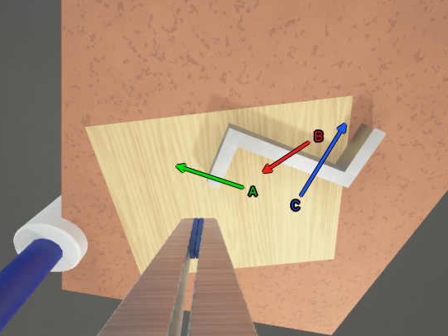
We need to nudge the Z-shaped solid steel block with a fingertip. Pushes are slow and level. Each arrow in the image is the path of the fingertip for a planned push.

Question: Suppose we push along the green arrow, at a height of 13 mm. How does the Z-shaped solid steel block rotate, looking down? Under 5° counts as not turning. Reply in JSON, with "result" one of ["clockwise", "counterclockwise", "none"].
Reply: {"result": "clockwise"}
